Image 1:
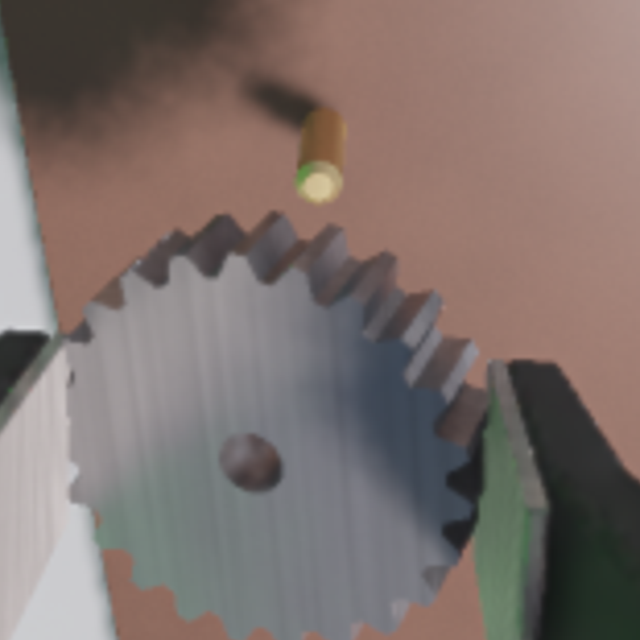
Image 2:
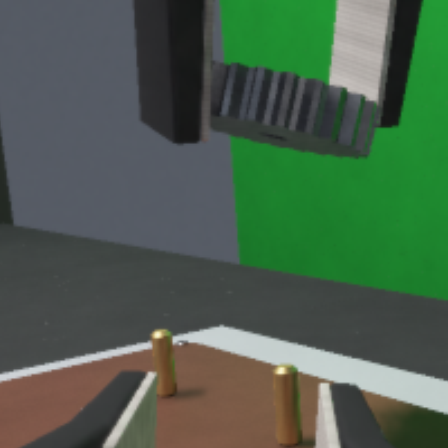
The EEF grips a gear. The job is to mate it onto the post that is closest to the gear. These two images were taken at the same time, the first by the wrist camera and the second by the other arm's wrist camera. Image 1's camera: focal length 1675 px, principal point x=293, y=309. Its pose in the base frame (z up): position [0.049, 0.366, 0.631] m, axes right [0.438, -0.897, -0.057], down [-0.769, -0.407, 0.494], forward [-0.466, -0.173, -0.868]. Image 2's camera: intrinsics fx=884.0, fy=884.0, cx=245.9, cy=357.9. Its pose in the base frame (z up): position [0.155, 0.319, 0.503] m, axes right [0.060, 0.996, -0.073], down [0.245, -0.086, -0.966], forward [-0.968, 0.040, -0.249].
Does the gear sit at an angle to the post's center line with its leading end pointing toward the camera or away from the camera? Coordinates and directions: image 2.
toward
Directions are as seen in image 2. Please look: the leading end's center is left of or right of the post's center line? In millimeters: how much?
right, 0.5 mm
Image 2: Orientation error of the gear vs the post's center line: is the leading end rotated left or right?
left
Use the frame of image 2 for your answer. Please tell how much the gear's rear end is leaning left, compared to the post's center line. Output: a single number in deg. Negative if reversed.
-16
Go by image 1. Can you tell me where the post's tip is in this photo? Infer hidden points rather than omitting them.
x=318, y=186
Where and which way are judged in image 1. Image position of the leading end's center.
x=289, y=411
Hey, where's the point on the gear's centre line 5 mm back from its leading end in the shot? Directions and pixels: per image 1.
x=269, y=437
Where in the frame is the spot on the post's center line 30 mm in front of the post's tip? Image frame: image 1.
x=305, y=312
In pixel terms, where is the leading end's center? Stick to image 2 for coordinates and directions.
x=272, y=136
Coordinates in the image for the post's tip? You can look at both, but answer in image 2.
x=285, y=365
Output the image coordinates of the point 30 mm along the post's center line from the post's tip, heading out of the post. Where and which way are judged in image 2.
x=276, y=227
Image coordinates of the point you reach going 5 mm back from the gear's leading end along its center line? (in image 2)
x=278, y=111
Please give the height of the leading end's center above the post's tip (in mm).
48.5 mm
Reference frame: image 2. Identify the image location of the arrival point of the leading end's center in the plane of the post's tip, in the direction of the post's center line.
x=287, y=365
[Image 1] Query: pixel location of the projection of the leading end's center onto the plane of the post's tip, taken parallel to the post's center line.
x=313, y=186
